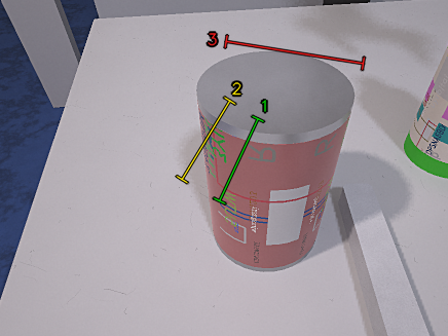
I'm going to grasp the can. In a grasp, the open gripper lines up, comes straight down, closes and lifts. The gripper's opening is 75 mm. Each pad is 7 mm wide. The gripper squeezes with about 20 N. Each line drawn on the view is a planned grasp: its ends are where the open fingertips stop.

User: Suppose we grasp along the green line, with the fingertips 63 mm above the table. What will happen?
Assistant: It's held firmly, and lifts cleanly.
